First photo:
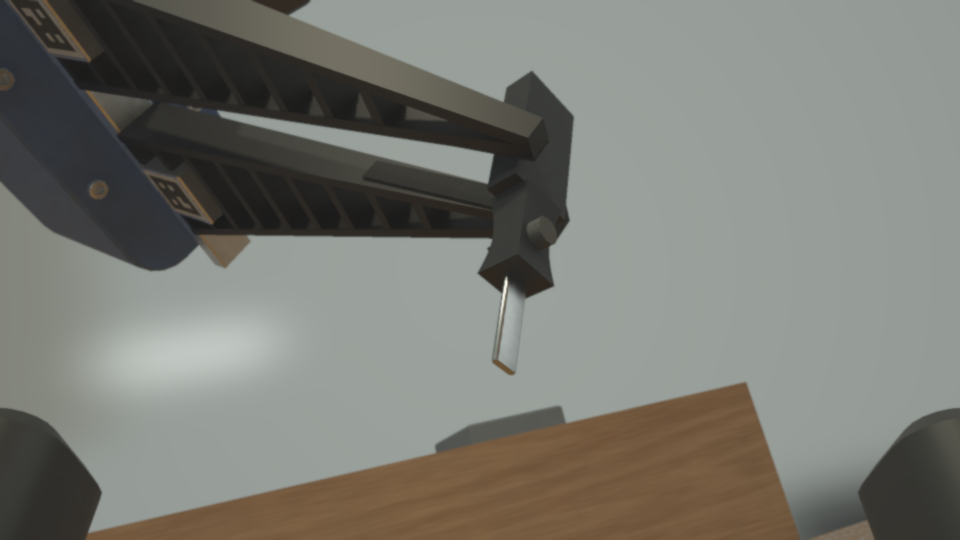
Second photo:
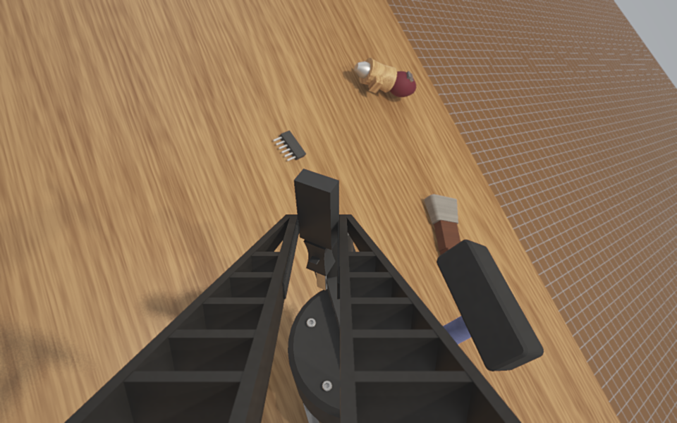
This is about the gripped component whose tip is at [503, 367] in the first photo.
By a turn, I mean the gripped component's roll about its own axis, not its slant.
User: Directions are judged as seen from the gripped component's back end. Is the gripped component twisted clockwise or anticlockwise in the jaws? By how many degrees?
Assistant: clockwise, 26.3°

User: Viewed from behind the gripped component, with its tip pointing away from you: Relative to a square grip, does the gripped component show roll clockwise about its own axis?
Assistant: yes

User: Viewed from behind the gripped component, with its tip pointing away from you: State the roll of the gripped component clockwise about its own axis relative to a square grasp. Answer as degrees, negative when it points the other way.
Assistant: 26.3

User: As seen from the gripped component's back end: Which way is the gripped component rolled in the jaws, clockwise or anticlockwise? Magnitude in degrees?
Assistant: clockwise, 26.3°
